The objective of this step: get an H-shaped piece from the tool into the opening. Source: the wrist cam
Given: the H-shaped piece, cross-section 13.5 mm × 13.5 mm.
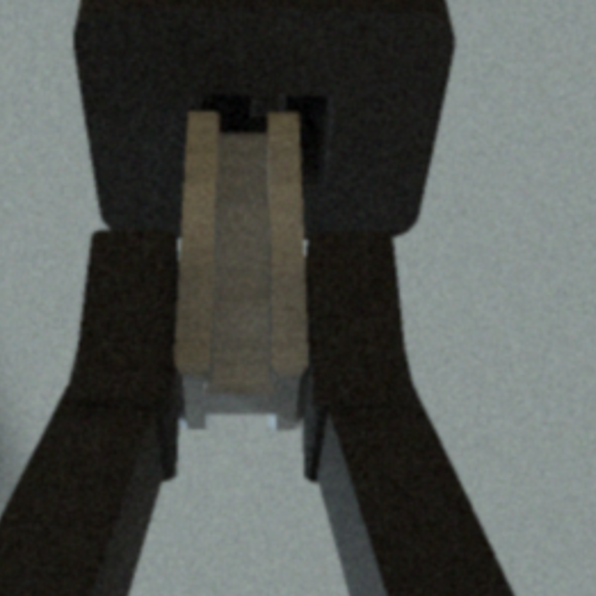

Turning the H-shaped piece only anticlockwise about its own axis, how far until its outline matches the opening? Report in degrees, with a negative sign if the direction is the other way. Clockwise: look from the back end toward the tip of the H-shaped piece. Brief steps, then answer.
Across its tip, its midline runs from x=197, y=145 to x=289, y=146
Matched to the opening, that would run from x=197, y=145 to x=289, y=146
So it's rolled about 0°
Answer: 0

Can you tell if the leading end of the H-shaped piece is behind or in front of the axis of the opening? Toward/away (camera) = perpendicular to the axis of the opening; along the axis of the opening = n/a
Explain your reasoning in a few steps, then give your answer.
Tip at x=243, y=145, opening at x=266, y=141
Gap along the axis ≈ 2.0 mm
Pushed straight in, it lands at x=243, y=134
Its miss has a component of 7.1 px toward the viewer
Scale that way ≈ 5.35 px/mm
Offset = 7.1 / 5.35 = 1.3 mm
Answer: In front
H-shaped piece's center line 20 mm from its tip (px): x=242, y=270
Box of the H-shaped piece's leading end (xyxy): [195, 112, 291, 177]
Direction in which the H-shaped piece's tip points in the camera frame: [0.01, -0.81, 0.59]
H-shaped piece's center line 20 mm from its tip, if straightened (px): x=242, y=270
